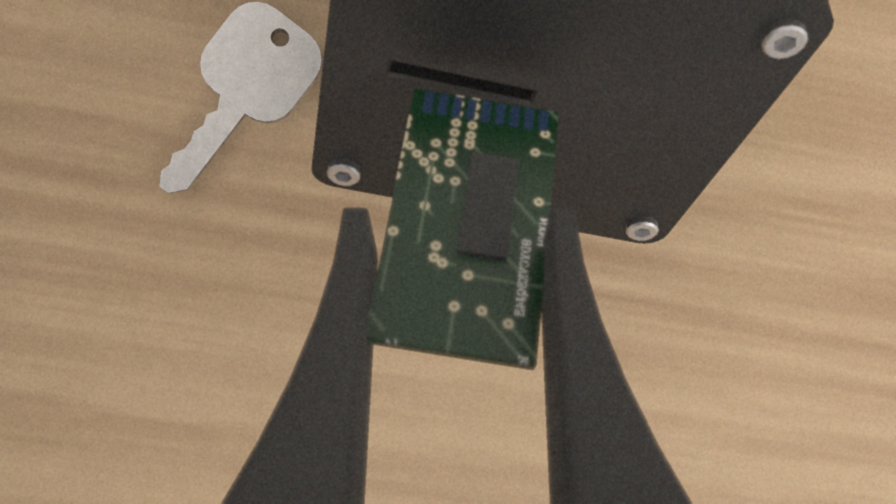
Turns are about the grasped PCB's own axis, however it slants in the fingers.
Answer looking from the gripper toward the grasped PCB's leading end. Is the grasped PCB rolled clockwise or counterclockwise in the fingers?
clockwise
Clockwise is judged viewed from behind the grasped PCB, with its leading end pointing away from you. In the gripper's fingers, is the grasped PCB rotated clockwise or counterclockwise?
clockwise
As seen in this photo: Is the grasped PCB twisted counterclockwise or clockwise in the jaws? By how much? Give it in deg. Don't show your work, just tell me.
6° clockwise
